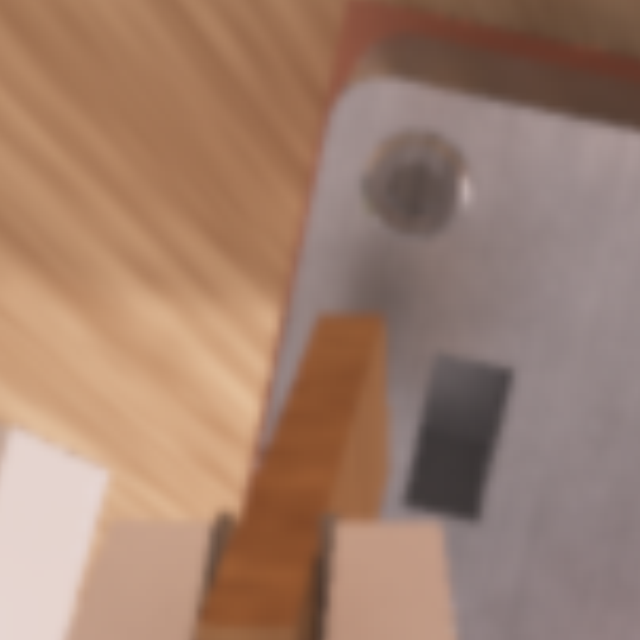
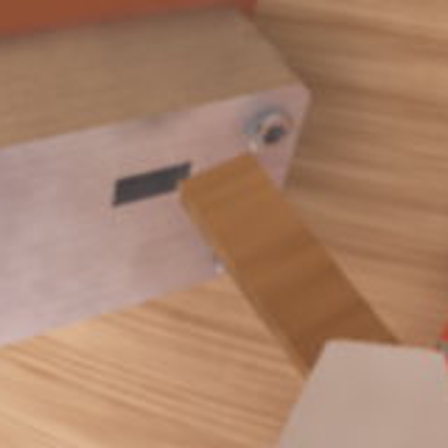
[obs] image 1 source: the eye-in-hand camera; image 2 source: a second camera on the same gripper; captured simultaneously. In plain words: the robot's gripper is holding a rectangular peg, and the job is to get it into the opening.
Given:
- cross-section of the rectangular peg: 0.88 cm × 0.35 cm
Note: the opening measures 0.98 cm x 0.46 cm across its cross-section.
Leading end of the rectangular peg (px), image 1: (354, 390)
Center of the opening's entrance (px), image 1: (457, 438)
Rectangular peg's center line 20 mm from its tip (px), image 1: (314, 524)
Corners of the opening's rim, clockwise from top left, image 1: (436, 351), (514, 368), (478, 523), (401, 506)
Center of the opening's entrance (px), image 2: (152, 184)
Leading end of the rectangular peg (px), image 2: (214, 176)
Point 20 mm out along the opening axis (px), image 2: (240, 316)
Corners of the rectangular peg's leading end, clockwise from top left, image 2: (177, 182), (249, 150), (249, 171), (180, 202)
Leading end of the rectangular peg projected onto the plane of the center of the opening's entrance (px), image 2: (188, 138)
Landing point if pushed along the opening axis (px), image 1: (364, 356)
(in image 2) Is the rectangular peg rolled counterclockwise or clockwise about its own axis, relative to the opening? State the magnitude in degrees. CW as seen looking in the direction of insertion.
Counterclockwise, 14 degrees
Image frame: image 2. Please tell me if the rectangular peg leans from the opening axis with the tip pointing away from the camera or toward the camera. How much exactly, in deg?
0 degrees
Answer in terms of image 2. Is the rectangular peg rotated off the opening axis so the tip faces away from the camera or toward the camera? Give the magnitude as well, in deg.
0 degrees
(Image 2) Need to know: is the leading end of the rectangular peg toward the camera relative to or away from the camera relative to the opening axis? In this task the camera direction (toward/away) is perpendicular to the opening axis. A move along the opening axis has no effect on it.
Toward
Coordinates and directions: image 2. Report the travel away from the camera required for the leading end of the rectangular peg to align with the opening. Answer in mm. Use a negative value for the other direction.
3.4
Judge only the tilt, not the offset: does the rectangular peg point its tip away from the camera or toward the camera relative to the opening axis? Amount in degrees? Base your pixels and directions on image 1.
0 degrees
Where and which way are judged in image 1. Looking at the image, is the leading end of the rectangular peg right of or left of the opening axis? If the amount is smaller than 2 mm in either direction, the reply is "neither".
Left
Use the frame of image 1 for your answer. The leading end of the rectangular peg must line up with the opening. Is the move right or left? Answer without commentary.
Right
